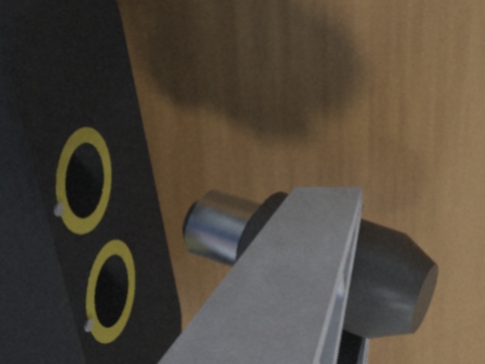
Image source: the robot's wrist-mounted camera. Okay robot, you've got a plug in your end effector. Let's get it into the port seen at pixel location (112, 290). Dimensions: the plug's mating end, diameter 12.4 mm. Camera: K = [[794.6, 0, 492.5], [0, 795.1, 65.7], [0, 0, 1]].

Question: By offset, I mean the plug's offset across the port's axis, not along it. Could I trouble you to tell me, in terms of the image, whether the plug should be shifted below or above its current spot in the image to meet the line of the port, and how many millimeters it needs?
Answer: Below, 13 mm
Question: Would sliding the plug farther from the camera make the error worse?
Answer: Yes
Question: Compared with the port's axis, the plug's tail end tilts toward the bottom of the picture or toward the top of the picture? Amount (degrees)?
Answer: down, 19°
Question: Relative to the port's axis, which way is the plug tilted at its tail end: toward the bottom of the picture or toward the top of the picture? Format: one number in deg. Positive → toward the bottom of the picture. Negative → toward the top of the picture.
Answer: 19
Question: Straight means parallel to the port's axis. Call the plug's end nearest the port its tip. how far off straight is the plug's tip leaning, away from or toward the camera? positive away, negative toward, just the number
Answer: +8°
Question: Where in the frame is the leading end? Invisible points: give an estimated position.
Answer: (197, 217)
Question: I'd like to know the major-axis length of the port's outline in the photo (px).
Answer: 74 px
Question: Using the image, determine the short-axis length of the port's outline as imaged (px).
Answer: 33 px
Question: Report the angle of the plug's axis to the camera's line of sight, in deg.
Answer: 62°
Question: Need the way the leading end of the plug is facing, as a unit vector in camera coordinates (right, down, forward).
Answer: [-0.94, -0.27, 0.20]
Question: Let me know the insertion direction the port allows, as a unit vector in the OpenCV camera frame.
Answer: [-1.00, 0.02, 0.01]
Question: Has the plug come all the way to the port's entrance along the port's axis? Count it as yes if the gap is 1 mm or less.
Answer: no
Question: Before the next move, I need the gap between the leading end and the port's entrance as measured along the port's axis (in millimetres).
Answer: 13 mm
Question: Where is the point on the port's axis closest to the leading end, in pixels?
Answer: (187, 289)
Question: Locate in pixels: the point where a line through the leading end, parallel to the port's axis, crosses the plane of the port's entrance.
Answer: (125, 219)
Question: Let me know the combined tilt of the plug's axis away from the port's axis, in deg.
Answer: 20°
